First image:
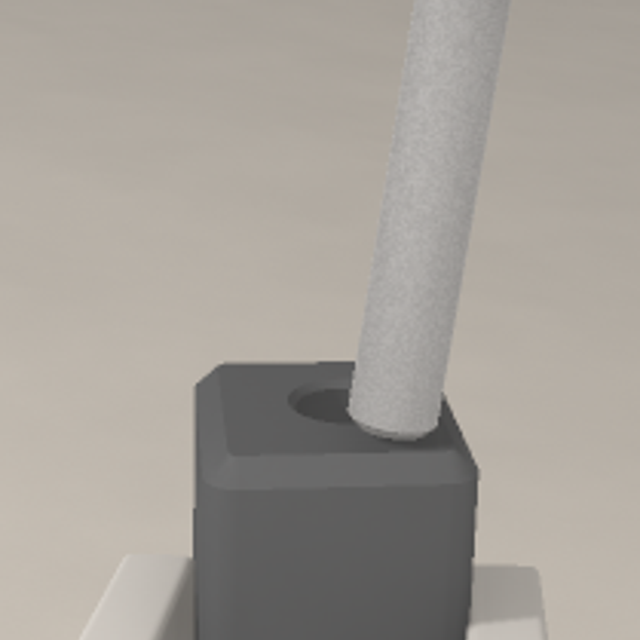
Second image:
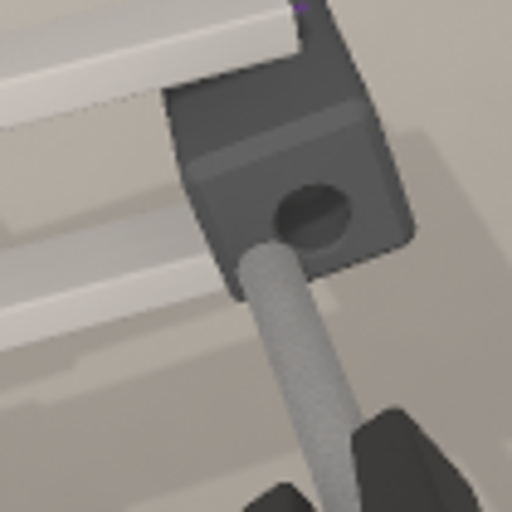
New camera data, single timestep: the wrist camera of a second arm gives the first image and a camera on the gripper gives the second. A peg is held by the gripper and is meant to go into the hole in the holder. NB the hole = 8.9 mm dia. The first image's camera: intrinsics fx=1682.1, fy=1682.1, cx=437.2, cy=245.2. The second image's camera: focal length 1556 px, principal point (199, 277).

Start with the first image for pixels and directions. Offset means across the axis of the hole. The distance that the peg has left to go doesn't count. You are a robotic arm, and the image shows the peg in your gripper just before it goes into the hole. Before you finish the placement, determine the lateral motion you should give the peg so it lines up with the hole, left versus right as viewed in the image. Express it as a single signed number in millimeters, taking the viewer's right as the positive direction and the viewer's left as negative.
-3.6 mm

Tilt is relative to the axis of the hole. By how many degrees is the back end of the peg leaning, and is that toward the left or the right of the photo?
6.8°, toward the right.

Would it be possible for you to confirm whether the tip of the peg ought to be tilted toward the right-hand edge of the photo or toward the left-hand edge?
It ought to be tilted toward the right-hand edge.

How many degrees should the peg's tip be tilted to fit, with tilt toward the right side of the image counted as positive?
6.8°

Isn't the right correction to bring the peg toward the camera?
No

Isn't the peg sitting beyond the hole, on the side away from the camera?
No

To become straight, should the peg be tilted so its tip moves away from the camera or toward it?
It should be tilted so its tip moves away from the camera.

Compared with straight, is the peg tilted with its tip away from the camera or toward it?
It's tilted with its tip toward the camera.

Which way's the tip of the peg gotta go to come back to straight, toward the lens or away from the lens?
Away
